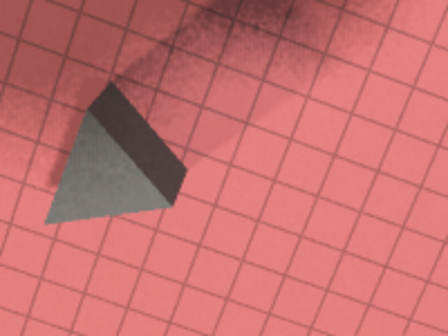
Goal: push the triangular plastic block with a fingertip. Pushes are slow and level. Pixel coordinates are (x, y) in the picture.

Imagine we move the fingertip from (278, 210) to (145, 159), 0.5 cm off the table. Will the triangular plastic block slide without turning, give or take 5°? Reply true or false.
true
